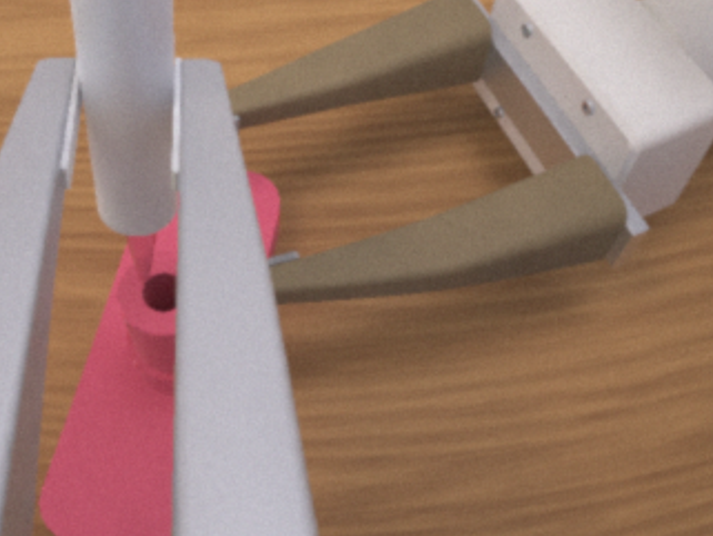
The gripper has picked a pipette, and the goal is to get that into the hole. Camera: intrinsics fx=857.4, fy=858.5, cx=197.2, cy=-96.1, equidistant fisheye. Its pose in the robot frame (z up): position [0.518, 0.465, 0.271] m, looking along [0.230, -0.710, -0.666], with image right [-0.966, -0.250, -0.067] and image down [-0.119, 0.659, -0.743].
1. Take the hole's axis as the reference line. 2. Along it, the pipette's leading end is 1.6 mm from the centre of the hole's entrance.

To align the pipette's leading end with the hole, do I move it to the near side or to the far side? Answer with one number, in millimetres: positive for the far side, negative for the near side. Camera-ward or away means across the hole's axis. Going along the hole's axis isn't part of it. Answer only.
-3.5

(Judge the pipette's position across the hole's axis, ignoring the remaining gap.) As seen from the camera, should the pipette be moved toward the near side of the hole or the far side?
near

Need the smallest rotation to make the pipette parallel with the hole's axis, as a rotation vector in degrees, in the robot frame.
[-9, 2, 0]

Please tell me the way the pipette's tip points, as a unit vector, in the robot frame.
[0.03, 0.15, -0.99]

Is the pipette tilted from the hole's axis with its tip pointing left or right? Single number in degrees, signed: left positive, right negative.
5.9

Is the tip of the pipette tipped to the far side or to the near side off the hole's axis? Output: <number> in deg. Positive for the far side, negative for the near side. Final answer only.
-6.6

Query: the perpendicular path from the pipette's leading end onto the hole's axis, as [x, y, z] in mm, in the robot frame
[-4.9, 1.1, 0.0]
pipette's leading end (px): (144, 281)
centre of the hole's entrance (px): (163, 292)
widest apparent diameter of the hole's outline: 44 px
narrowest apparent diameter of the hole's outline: 39 px
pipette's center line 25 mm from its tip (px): (139, 223)
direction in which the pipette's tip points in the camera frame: [0.00, 0.83, 0.56]
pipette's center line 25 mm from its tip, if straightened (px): (131, 236)
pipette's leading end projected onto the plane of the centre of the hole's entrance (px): (145, 283)
